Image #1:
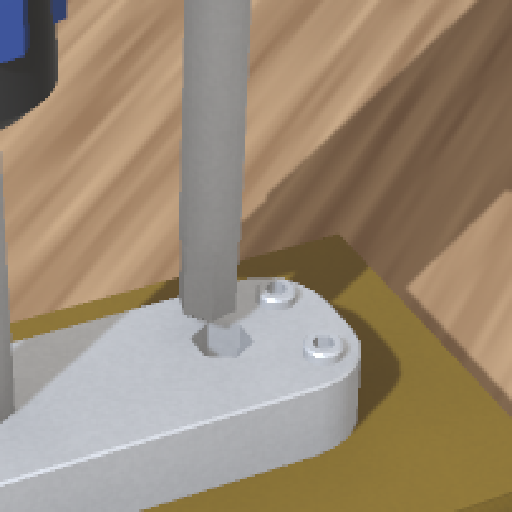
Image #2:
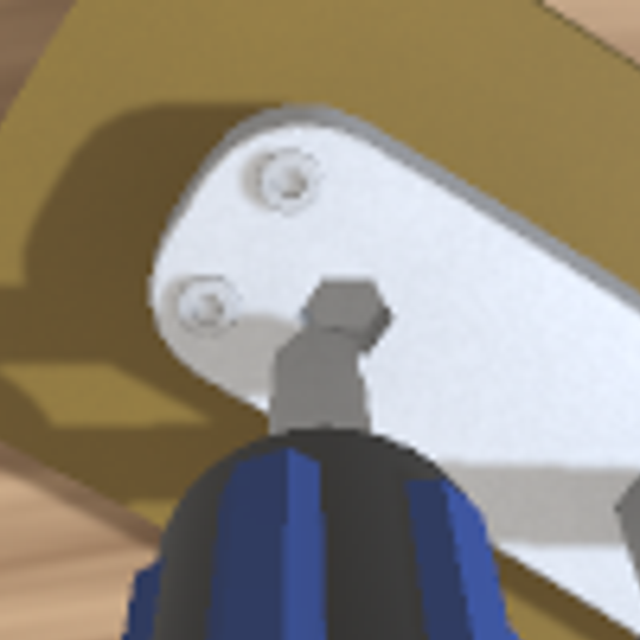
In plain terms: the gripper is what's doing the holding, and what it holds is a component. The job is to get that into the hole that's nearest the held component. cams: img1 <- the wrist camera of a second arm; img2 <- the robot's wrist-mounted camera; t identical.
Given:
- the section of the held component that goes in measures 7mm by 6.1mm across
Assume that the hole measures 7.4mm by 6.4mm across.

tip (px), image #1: (207, 306)
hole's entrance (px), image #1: (222, 340)
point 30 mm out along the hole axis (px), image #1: (226, 116)
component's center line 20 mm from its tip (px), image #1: (212, 161)
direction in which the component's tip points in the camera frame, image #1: [-0.07, 0.76, 0.65]
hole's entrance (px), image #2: (345, 316)
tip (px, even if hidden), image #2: (318, 364)
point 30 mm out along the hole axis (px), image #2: (352, 431)
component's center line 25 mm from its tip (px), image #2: (320, 457)
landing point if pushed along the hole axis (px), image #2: (317, 357)
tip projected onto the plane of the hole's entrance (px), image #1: (206, 321)
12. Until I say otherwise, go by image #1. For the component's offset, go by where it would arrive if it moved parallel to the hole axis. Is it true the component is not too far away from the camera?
No
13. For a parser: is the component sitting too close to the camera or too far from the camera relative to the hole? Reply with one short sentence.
It is too far from the camera.
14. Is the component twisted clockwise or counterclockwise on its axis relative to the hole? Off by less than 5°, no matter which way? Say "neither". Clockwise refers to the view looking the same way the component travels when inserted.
clockwise
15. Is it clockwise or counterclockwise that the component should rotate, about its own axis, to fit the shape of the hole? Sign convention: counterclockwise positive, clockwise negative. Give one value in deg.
17
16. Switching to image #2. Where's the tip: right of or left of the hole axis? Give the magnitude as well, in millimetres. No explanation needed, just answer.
2.2 mm left
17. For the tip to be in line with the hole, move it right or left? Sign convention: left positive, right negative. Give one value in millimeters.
-2.2
